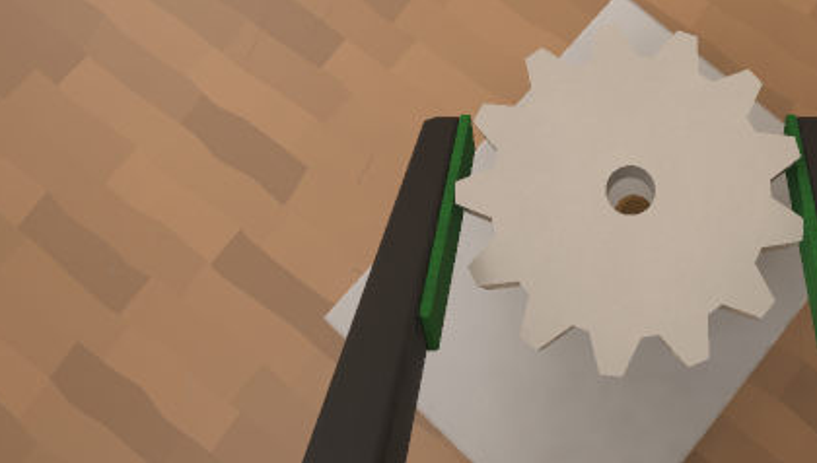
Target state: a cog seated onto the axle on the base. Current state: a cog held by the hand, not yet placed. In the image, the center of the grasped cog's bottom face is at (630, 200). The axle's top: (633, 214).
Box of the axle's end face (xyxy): [619, 199, 647, 228]
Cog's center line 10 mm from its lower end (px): (630, 192)
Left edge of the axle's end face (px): (619, 214)
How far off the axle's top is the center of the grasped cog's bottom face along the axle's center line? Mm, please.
Can't tell exactly when looking along the axis: roughly 9 to 27 mm. A look from the side would settle it.
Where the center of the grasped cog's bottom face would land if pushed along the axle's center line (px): (630, 208)
